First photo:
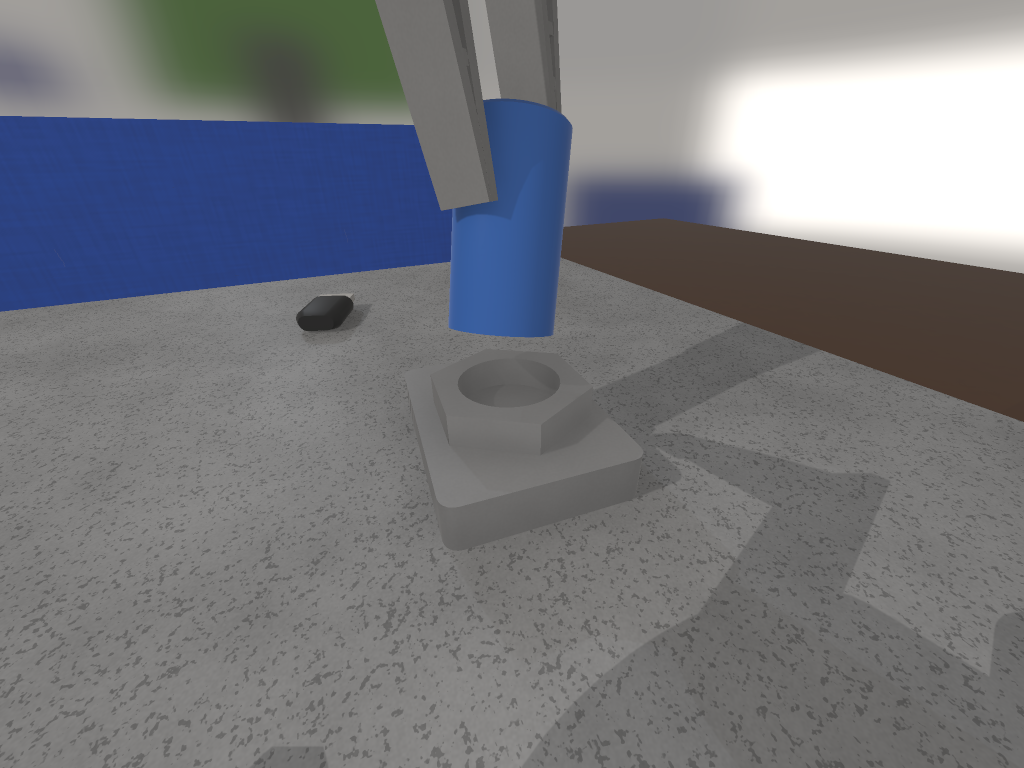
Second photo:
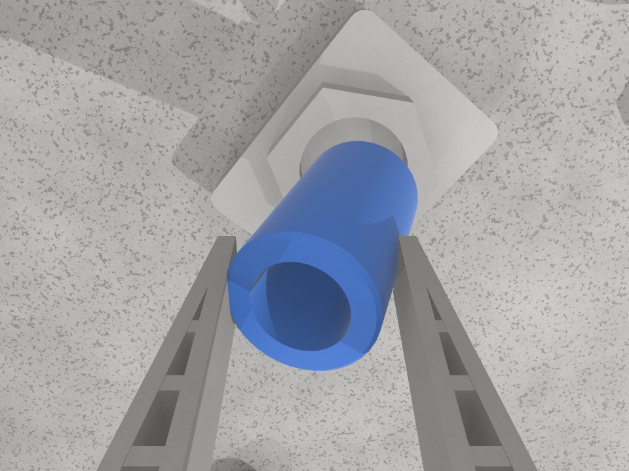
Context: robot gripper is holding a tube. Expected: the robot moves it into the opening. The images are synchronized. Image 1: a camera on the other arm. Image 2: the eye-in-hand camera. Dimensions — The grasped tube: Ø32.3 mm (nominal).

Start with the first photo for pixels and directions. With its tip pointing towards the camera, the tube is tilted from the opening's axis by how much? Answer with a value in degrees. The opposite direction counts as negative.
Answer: 15

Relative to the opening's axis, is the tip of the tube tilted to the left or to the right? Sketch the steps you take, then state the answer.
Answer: Tip at (501, 329)
50 mm back along its center line: (512, 151)
If it were straight, that would be at (495, 142)
The difference has a component of 17.5 px to the right
At about 3.77 px/mm, that's 17.5 / 3.77 = 4.6 mm
Its rear end leans asin(4.6 / 50) = 5° that way, so its tip points to the left
Answer: Left

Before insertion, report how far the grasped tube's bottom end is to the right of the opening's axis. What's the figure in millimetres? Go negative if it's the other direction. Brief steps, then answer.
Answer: Tip at (501, 329), opening at (509, 380)
Gap along the axis ≈ 17.6 mm
Pushed straight in, it lands at (502, 380)
Its miss has a component of 6.2 px to the left
Scale that way ≈ 3.04 px/mm
Offset = 6.2 / 3.04 = 2.0 mm
Answer: -2.0

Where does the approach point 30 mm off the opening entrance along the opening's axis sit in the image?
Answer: (507, 290)

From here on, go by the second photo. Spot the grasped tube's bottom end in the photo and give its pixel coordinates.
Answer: (360, 196)

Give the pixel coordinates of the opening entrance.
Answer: (353, 171)

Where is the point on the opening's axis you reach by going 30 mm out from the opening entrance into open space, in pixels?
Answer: (360, 205)

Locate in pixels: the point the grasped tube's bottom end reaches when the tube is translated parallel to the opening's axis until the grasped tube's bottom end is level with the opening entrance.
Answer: (356, 177)
